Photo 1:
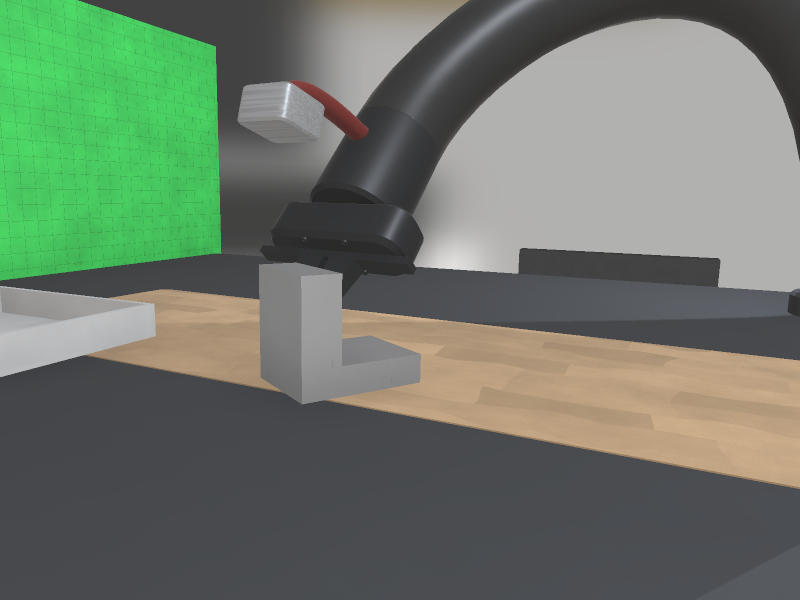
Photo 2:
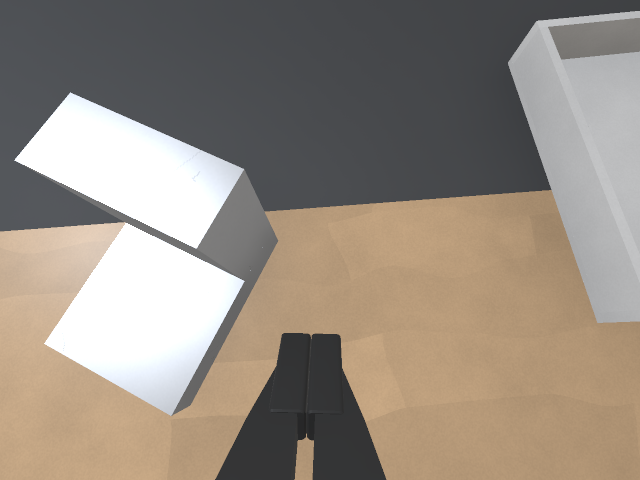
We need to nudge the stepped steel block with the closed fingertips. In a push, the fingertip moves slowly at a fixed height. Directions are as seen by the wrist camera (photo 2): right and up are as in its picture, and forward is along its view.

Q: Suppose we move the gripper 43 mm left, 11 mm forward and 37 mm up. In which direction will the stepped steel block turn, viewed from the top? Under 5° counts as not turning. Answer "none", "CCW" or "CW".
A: CCW

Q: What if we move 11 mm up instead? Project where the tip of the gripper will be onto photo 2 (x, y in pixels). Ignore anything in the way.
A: (311, 316)

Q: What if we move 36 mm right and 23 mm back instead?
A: (429, 372)
